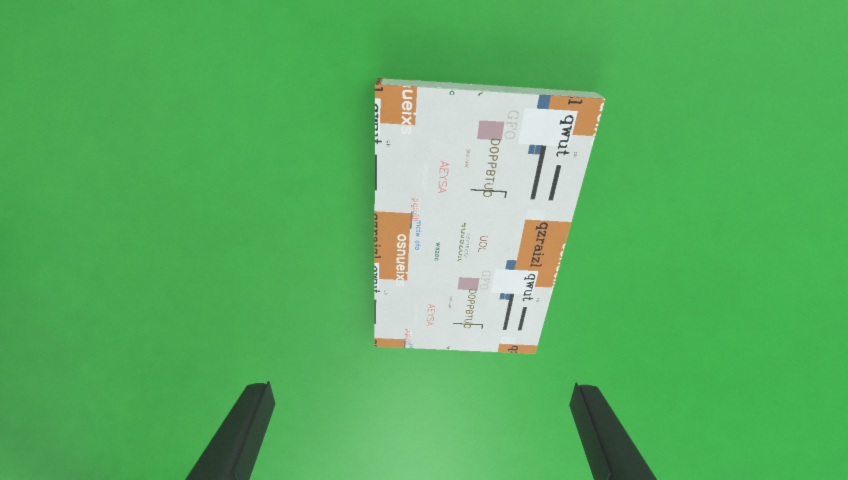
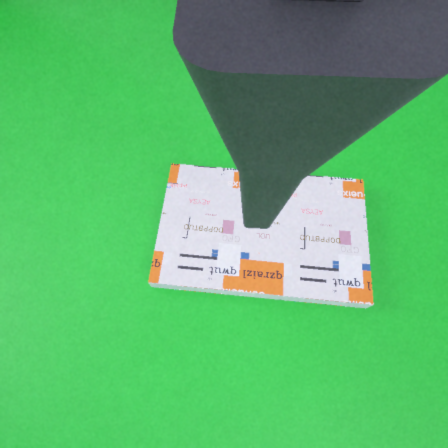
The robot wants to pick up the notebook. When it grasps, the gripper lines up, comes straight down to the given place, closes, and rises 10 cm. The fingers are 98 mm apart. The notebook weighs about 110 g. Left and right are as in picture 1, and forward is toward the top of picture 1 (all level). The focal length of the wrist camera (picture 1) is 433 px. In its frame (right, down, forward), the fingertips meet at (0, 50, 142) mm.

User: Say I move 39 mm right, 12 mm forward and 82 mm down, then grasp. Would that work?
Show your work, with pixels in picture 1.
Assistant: Open fingertips: (402, 233) and (609, 234)
Their height above the table: 5 mm
Way in: a finger hits the notebook at (400, 230).
Answer: No.

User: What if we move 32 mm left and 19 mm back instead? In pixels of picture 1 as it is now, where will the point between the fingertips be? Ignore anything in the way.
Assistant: (330, 428)

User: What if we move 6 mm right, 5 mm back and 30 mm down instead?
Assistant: (438, 338)

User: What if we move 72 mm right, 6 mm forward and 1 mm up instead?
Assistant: (647, 384)
